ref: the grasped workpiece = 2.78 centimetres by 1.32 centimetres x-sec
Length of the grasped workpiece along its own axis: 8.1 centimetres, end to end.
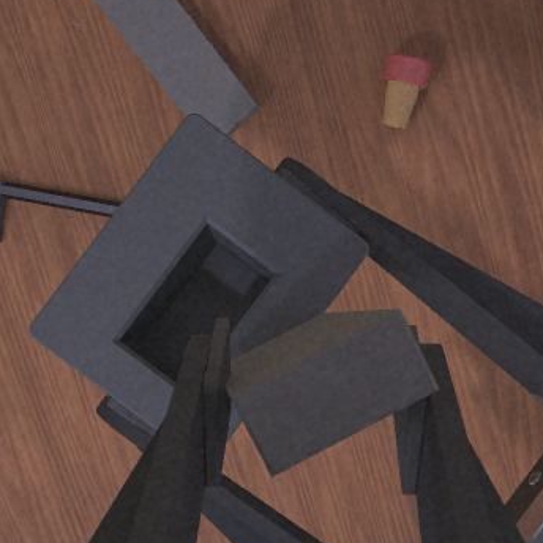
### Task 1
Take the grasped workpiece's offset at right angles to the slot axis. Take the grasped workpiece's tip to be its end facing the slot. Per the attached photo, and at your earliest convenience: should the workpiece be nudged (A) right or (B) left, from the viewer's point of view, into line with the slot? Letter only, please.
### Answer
B
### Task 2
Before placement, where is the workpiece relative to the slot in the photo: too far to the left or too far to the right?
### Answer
It's too far to the right.
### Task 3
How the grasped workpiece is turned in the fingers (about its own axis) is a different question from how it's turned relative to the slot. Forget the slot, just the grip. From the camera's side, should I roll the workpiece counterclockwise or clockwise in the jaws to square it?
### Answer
clockwise
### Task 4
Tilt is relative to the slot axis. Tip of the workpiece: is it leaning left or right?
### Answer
Left.
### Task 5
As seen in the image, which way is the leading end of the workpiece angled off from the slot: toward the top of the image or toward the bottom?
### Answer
top
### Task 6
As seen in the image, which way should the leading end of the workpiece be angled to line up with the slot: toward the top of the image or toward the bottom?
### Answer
bottom
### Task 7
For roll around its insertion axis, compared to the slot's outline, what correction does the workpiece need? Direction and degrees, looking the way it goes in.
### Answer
Counterclockwise 26°
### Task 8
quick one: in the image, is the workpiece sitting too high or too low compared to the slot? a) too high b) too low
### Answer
b
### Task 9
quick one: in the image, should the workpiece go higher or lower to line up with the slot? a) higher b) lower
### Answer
a
